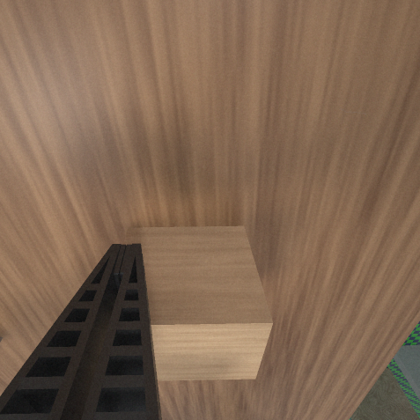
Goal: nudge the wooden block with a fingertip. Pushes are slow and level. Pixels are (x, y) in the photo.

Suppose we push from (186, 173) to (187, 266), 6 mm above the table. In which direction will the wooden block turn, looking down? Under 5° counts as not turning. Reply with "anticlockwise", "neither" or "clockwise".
neither
